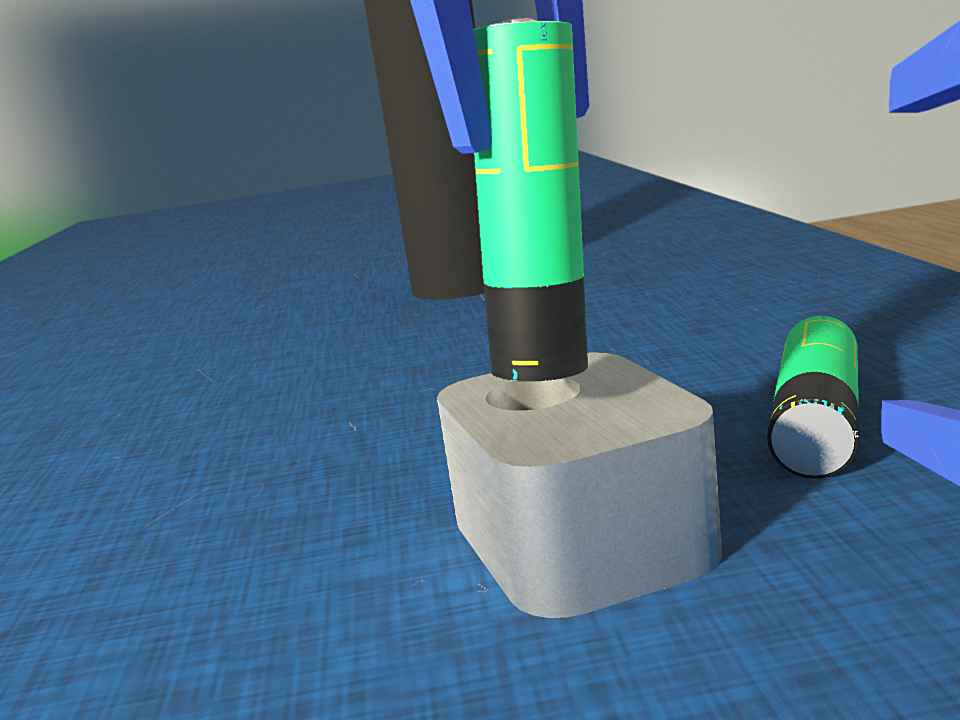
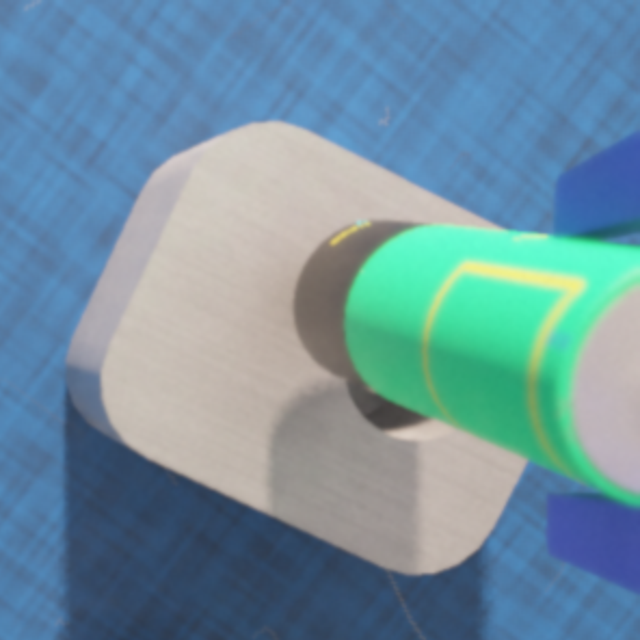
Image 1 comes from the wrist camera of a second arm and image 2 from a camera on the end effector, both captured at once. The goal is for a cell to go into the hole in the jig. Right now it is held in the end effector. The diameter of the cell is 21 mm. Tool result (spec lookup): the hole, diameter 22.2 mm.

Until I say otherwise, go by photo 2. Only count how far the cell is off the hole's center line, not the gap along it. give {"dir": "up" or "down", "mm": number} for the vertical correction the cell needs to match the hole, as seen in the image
{"dir": "down", "mm": 7.3}
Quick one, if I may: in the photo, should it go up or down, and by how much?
Down, 7.3 mm
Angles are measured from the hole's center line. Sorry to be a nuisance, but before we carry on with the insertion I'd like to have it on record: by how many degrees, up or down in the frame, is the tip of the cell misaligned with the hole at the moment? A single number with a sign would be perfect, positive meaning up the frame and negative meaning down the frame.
+5°
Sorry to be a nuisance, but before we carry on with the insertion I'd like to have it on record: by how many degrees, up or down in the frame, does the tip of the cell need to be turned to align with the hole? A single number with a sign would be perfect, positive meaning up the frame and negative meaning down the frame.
-5°
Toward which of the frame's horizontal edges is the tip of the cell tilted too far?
Toward the top edge
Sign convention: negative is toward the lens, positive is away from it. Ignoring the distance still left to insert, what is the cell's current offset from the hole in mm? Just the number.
-11.6
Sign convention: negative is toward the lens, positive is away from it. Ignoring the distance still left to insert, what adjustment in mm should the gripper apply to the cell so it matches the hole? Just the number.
11.6
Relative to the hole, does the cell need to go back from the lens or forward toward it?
Back from the lens, 11.6 mm.
